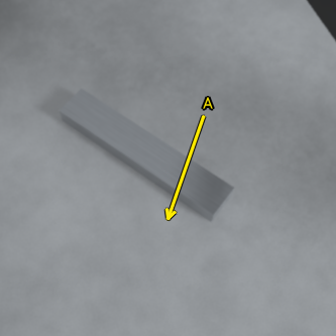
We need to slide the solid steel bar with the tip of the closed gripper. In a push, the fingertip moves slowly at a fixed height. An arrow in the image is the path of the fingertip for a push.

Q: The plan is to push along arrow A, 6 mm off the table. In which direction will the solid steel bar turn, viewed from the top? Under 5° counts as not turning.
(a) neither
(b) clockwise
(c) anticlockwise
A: b
